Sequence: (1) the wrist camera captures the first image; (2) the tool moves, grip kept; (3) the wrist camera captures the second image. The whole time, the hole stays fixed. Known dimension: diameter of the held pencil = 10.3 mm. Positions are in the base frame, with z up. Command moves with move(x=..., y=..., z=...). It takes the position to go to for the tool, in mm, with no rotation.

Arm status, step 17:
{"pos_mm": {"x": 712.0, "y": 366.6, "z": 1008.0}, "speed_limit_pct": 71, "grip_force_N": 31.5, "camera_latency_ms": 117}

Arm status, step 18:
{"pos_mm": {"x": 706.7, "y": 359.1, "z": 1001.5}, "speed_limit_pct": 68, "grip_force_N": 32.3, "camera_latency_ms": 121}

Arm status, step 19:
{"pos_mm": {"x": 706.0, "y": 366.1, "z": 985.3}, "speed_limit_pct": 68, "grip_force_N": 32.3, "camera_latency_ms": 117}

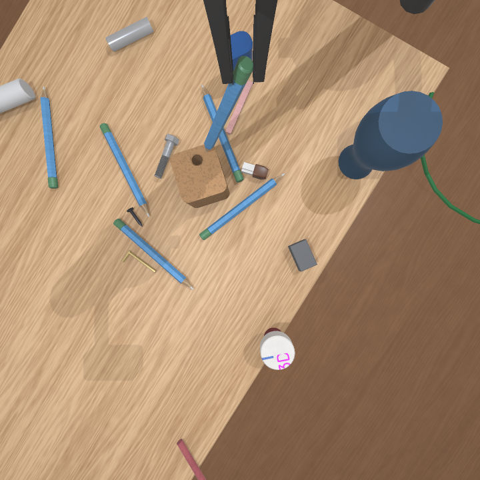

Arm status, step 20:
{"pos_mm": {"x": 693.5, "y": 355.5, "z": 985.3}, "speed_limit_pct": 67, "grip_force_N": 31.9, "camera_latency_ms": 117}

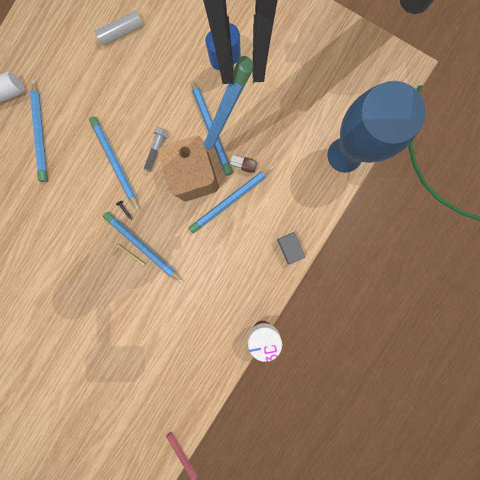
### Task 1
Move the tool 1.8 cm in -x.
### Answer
move(x=675.5, y=355.5, z=985.3)
